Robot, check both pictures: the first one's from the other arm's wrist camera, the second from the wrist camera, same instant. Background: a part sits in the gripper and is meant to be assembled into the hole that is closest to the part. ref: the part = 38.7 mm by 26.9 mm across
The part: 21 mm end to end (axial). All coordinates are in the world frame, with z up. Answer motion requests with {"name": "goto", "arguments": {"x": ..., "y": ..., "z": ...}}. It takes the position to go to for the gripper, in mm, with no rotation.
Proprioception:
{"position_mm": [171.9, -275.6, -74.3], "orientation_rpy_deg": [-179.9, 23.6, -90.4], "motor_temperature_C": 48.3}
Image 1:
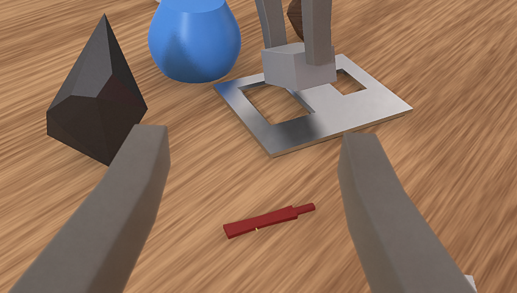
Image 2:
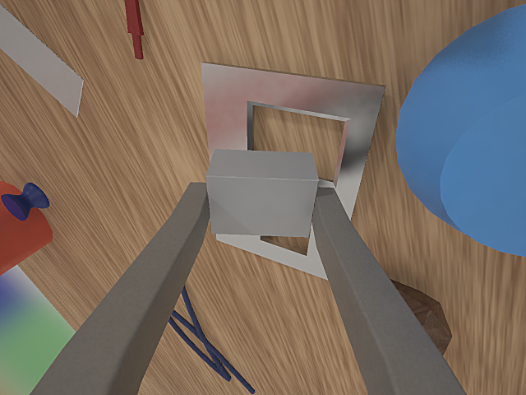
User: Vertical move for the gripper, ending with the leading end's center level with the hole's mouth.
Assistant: {"name": "goto", "arguments": {"x": 171.9, "y": -275.6, "z": -88.3}}
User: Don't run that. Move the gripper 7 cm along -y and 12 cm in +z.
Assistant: {"name": "goto", "arguments": {"x": 171.9, "y": -345.6, "z": 45.7}}
